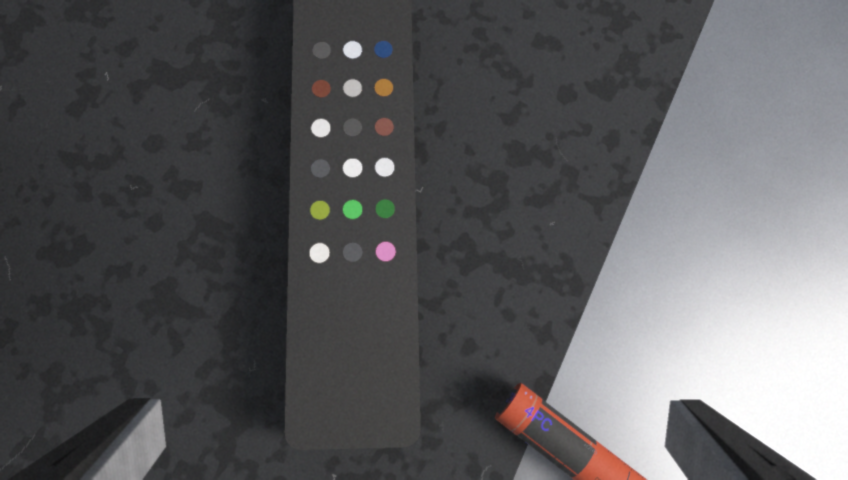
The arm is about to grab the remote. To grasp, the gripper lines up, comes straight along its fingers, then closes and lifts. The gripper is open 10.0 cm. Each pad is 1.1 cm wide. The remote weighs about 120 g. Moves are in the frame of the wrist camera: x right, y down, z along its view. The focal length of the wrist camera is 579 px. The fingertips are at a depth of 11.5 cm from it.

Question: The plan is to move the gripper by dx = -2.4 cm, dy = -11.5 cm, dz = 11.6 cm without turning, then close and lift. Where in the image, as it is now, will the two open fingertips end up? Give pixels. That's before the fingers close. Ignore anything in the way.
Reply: (234, 42) and (484, 44)

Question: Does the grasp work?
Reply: Yes

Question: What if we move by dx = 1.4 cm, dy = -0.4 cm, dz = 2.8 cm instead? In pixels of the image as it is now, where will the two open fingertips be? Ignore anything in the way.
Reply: (272, 369) and (675, 369)

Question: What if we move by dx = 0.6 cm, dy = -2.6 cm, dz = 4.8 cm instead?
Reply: (262, 277) and (617, 278)

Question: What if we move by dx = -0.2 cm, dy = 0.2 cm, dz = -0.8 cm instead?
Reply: (133, 447) and (672, 447)
